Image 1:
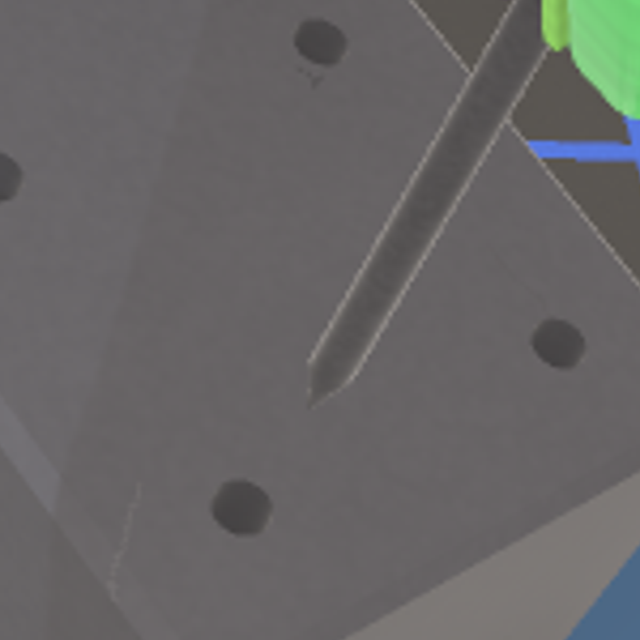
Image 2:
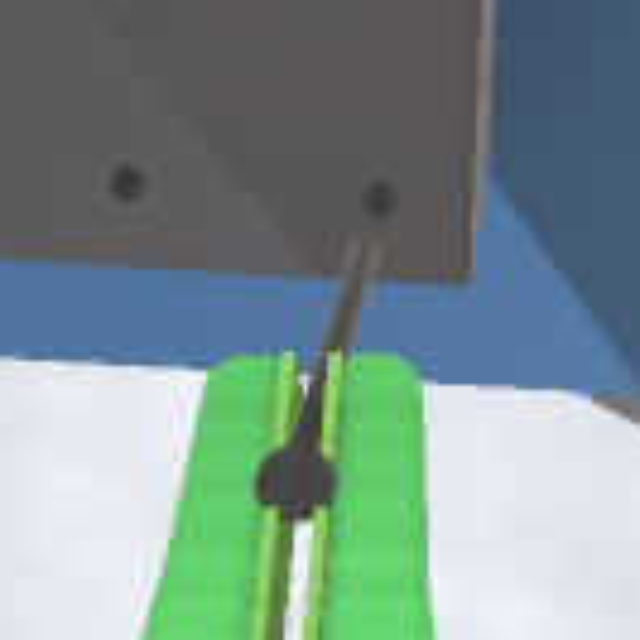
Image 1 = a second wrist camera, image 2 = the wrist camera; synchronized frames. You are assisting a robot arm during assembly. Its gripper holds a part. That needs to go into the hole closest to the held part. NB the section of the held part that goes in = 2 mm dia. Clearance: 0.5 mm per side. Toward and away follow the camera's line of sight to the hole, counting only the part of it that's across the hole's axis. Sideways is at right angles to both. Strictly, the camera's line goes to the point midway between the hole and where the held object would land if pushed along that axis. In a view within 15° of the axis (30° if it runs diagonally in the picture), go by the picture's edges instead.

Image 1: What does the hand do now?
It's lined up and straight, so push it straight in.
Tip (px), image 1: x=310, y=405
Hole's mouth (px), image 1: x=242, y=507
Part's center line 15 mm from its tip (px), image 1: x=422, y=212
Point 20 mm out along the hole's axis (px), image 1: x=379, y=269
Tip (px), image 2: x=369, y=234
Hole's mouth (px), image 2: x=378, y=198
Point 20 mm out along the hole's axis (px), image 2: x=351, y=292
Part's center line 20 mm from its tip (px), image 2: x=338, y=339
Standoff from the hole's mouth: 9.2 mm
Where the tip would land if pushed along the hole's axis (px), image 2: x=381, y=194
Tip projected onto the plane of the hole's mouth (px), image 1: x=251, y=507
